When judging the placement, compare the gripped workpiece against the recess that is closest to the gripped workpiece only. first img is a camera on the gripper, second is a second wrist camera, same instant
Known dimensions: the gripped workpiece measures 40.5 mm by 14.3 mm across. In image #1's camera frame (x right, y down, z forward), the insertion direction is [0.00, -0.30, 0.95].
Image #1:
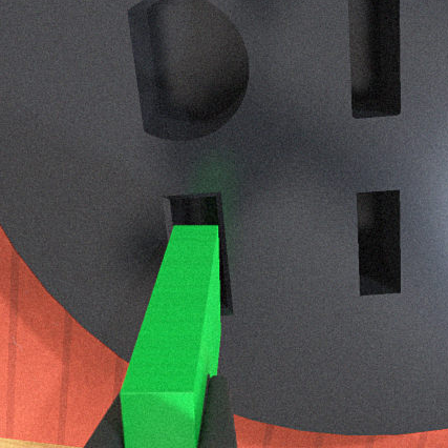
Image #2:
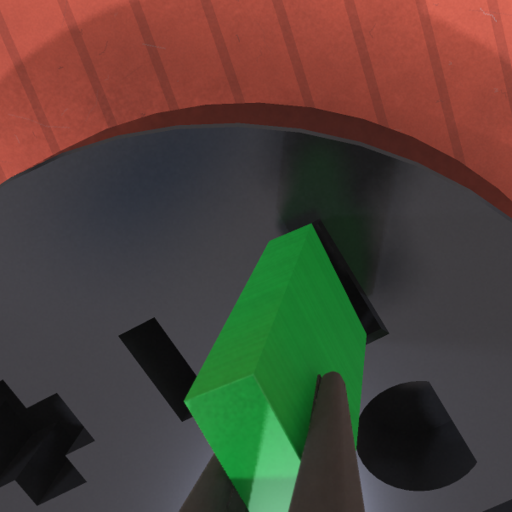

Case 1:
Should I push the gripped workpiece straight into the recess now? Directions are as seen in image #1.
Not yet. Turn the gripped workpiece 5 deg counterclockwise, as seen from its tail end. Move the gripped workpiece 2 mm left and 5 mm closer to the camera. Then slide it straight in.
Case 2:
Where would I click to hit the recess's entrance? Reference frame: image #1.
[198, 257]
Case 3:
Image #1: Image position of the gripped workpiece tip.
[198, 280]
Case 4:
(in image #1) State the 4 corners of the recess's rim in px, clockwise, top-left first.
[168, 201], [215, 198], [227, 310], [183, 313]
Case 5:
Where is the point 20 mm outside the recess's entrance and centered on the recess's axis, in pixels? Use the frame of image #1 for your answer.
[192, 282]
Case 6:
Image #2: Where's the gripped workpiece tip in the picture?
[318, 288]
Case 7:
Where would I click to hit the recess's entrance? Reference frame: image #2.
[328, 291]
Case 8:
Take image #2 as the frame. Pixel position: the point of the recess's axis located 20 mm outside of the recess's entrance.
[323, 321]
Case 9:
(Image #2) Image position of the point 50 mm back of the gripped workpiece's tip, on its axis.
[295, 374]
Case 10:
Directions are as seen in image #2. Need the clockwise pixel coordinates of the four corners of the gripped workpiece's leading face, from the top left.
[269, 240], [311, 222], [366, 334], [325, 350]
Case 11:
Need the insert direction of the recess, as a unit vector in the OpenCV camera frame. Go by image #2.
[0.00, -0.30, 0.95]
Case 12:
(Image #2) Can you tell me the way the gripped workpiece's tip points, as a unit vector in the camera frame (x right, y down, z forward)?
[0.02, -0.27, 0.96]
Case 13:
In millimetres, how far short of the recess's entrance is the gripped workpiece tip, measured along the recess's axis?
8 mm
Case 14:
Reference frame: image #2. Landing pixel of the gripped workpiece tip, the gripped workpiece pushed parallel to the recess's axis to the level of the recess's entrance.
[321, 277]
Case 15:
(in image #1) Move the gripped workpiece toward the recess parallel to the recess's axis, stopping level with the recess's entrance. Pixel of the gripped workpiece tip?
[200, 271]
